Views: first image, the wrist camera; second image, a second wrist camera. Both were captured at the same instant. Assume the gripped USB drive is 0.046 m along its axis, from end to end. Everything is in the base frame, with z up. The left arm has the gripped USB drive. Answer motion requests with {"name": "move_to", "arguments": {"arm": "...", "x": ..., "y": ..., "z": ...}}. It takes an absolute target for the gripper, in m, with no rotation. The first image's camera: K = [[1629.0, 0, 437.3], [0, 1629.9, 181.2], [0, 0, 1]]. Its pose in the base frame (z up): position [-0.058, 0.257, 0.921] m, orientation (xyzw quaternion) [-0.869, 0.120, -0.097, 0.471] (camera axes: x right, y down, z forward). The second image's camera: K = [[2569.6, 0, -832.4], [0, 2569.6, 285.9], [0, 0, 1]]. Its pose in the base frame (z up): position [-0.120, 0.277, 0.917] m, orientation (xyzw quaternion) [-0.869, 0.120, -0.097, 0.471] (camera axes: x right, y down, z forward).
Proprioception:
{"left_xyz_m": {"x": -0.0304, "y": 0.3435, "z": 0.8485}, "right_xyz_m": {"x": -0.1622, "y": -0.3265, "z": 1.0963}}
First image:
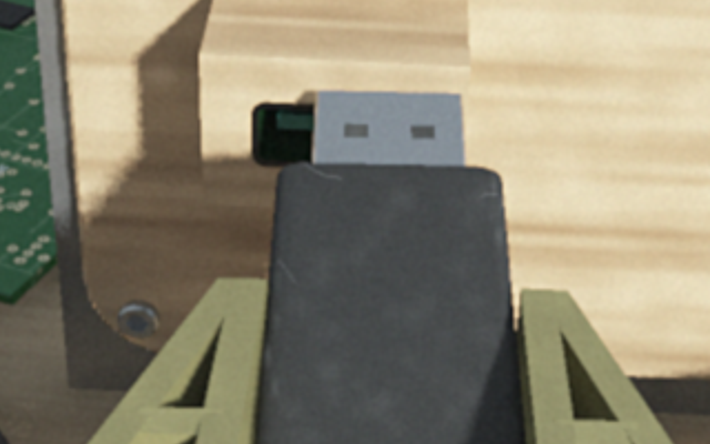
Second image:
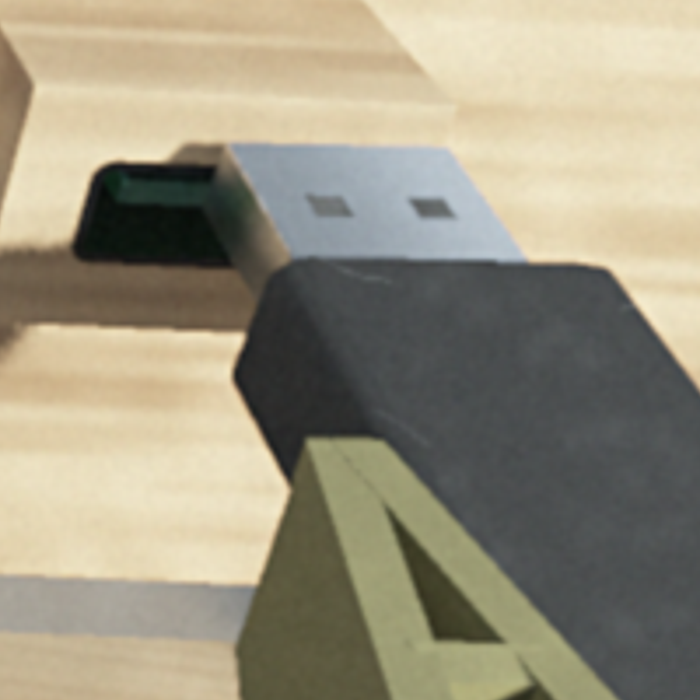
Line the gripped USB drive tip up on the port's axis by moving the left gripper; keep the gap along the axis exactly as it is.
{"name": "move_to", "arguments": {"arm": "left", "x": -0.0348, "y": 0.3449, "z": 0.8448}}
